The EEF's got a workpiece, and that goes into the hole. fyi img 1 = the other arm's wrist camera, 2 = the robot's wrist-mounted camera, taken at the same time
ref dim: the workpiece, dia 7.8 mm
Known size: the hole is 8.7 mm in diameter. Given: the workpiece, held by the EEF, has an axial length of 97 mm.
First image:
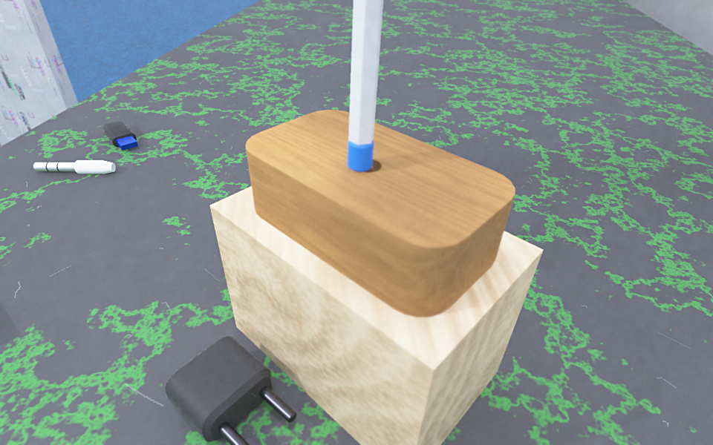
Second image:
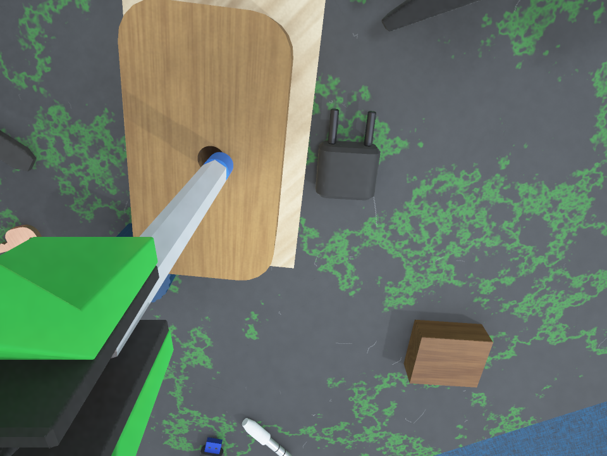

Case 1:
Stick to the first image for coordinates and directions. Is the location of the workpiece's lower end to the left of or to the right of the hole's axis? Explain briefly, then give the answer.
Leading end at x=359, y=167, hole at x=368, y=165
Gap along the axis ≈ 0.2 mm
Pushed straight in, it lands at x=359, y=167
Its miss has a component of 8.5 px to the left
Scale that way ≈ 3.15 px/mm
Offset = 8.5 / 3.15 = 2.7 mm
So: left

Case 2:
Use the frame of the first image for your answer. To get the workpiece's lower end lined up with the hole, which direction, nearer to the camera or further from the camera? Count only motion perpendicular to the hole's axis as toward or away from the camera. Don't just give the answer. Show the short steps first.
The first image: leading end at x=359, y=167, hole at x=368, y=165
The second image: leading end at x=221, y=163, hole at x=211, y=159
Let g be the gap along the axis, d the offset away from the first image's camera, and s the offset to the right in the first image
s ≈ -2.7 mm
In the first image it looks -0.7 mm out along the axis: 0.87 g + 0.5 d + 0.01 s = -0.7
In the second image it looks -0.9 mm out along the axis: 0.34 g + 0.91 d - 0.25 s = -0.9
Solving: g = 0.3 mm, d = -1.8 mm
So: further

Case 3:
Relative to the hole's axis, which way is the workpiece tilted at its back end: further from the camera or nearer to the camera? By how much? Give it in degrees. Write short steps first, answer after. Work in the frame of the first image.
If it were straight, the workpiece would be seen about 60° from end-on
It's seen about 61° from end-on
Its back end leans 61 - 60 = 1° further from the camera, so its leading end points nearer to the camera
So: 1° further
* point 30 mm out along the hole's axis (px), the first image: x=372, y=71
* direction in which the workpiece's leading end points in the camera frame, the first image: [-0.04, 0.80, 0.60]
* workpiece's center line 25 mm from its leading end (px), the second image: x=201, y=190
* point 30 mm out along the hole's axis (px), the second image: x=185, y=193
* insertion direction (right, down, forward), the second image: [0.00, -0.43, 0.90]
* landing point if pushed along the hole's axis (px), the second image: x=221, y=163
